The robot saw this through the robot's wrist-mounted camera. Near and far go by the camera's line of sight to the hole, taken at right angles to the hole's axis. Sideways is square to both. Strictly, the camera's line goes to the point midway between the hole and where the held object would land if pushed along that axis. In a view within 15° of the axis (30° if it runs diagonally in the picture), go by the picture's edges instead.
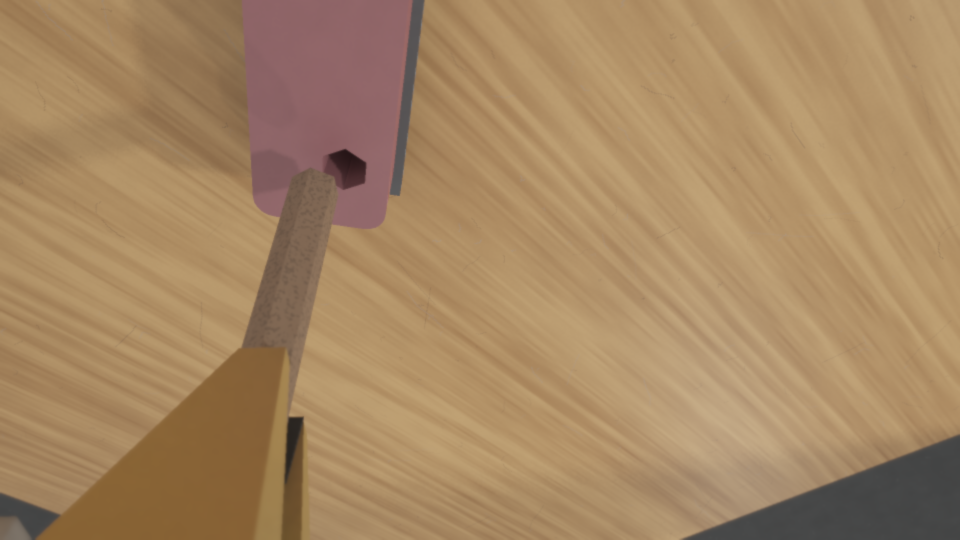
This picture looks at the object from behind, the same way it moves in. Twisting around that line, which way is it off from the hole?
Counterclockwise.
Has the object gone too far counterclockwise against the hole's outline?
Yes
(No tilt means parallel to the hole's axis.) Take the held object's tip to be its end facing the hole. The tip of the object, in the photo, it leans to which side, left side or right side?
left
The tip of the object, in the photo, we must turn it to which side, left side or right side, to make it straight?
right
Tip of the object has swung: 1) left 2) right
1
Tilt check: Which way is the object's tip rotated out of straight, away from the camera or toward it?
The tip is rotated 8.1° toward the camera.
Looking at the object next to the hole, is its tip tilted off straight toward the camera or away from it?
Its tip is tilted off toward the camera.
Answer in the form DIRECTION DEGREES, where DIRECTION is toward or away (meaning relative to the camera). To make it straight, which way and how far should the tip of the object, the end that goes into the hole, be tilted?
away 8.1
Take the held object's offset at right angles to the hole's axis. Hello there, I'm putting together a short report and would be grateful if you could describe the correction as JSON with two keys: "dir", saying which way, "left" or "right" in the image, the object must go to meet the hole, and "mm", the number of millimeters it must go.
{"dir": "right", "mm": 5}
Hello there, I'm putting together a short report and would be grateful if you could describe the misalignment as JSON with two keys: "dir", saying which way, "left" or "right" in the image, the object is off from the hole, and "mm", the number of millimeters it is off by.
{"dir": "left", "mm": 5}
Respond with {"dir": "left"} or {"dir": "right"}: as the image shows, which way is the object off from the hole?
{"dir": "left"}
